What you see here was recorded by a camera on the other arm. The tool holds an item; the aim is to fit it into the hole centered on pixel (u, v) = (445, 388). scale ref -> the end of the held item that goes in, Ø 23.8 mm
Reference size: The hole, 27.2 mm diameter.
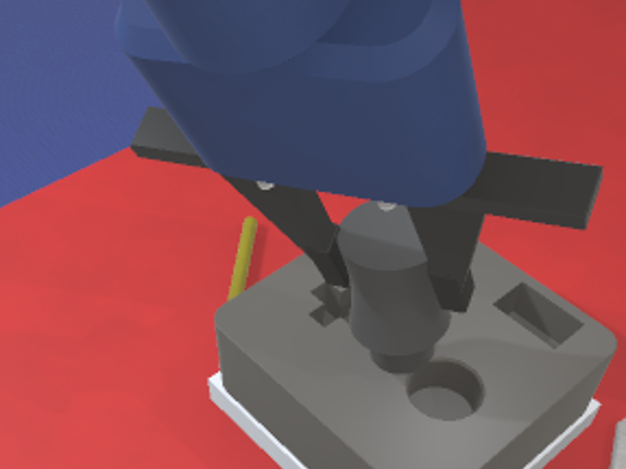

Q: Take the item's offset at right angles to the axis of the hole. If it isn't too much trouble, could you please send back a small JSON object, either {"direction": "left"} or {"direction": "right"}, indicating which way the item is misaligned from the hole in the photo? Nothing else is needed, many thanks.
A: {"direction": "left"}

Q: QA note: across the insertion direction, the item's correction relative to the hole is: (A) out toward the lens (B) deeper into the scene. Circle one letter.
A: A

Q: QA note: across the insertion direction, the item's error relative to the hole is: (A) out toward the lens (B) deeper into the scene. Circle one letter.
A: B

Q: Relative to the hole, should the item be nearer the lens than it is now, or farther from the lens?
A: Nearer

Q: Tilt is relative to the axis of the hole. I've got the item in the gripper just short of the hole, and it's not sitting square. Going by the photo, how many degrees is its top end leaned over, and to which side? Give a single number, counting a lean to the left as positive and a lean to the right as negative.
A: 9.1°

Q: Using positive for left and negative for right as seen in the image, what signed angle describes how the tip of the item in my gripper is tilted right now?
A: -9.1°

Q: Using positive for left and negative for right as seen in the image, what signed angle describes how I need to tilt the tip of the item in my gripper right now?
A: 9.1°
